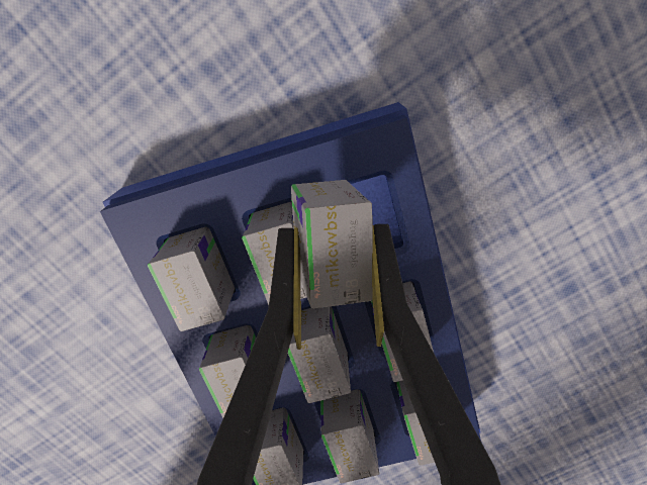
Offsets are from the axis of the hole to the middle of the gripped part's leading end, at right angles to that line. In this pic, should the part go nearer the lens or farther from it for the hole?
Farther
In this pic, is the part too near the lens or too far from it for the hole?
Too near
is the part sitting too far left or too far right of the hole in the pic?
too far left
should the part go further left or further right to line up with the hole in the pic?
further right
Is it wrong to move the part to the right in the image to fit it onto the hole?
No
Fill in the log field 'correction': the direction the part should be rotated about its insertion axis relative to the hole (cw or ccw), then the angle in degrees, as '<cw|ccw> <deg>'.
ccw 15
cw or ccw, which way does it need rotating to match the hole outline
ccw
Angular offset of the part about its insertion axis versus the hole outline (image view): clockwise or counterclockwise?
clockwise
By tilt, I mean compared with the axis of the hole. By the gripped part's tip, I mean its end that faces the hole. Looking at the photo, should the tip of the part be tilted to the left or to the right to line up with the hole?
To the right.
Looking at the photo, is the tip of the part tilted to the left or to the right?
To the left.
